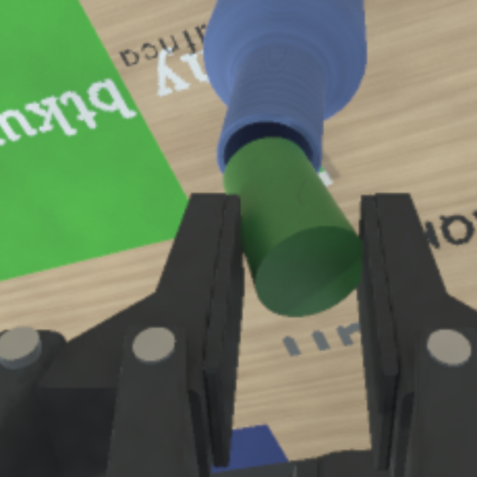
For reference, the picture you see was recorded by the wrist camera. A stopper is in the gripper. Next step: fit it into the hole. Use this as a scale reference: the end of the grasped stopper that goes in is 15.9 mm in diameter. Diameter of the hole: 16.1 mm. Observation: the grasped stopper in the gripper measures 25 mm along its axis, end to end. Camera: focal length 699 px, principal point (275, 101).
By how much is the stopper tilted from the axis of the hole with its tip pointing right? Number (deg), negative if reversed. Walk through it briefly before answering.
Tip at (265, 175)
20 mm back along its center line: (302, 252)
If it were straight, that would be at (253, 257)
The difference has a component of 47.9 px right
At about 6.82 px/mm, that's 47.9 / 6.82 = 7.0 mm
Its rear end leans asin(7.0 / 20) = 20° that way, so its tip points left
So: -20
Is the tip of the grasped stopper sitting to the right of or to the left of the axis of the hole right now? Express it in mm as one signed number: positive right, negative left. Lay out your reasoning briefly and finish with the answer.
Tip at (265, 175), hole at (268, 159)
Gap along the axis ≈ 4.5 mm
Pushed straight in, it lands at (268, 159)
Its miss has a component of 0.4 px left
Scale that way ≈ 5.67 px/mm
Offset = 0.4 / 5.67 = 0.1 mm
So: -0.1
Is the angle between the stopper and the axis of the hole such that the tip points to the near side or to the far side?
far side
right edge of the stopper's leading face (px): (307, 172)
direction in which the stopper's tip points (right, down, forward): [-0.28, -0.48, 0.83]
